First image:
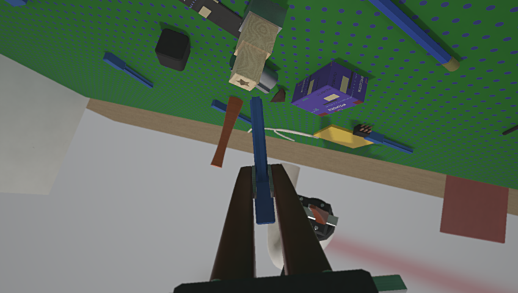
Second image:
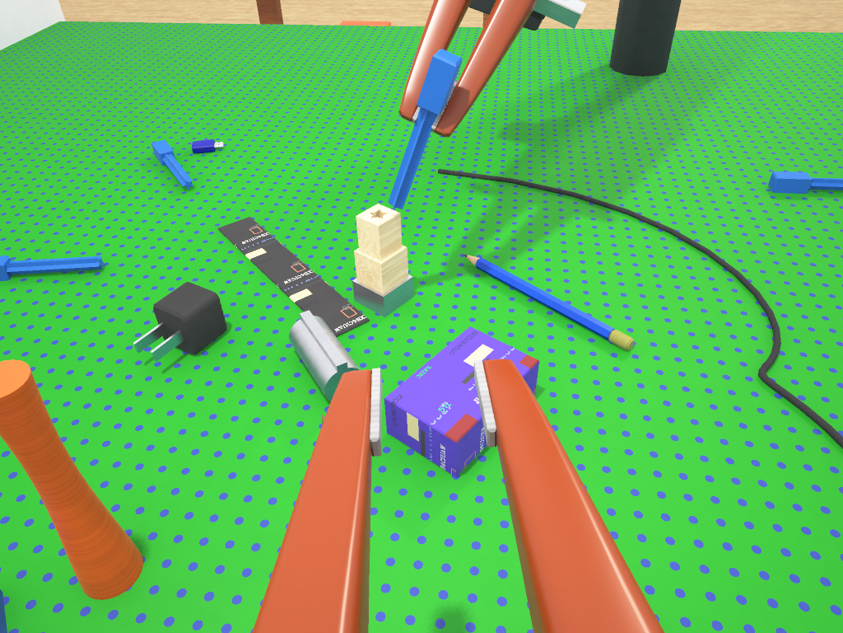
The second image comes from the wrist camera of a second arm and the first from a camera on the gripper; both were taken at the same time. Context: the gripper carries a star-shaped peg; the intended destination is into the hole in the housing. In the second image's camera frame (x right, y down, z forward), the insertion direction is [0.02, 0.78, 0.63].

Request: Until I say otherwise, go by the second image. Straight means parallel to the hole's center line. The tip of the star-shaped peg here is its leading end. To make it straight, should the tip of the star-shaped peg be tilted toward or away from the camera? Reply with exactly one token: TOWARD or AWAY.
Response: TOWARD
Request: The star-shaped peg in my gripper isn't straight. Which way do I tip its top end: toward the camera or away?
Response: Away from the camera.
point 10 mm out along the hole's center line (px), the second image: (377, 197)
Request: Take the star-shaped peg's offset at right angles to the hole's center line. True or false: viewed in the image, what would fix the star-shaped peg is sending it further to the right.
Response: False
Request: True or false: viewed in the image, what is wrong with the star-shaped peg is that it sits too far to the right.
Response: True
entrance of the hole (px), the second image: (378, 214)
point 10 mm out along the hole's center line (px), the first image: (239, 96)
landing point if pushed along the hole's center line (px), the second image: (396, 218)
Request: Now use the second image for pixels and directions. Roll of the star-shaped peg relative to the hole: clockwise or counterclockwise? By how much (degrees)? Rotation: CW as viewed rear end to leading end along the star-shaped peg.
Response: Unclear from this view: somewhere between 9.0° counterclockwise and 38.0° counterclockwise. I'd look again from closer, or from another side.
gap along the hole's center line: 7.6 mm
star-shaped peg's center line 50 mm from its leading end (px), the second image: (426, 118)
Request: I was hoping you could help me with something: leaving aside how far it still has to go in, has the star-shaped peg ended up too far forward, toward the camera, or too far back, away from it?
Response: forward
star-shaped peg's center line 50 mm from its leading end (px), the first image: (261, 172)
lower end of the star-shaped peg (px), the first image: (255, 98)
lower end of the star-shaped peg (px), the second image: (395, 205)
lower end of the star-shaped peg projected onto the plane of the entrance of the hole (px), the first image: (258, 87)
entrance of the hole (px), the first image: (243, 82)
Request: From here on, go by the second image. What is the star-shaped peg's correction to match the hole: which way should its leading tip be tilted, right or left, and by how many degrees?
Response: Right, 18.9 degrees
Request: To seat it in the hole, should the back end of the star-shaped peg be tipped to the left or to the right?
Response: left
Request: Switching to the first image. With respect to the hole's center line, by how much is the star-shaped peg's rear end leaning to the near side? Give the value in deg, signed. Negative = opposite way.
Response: +5.3
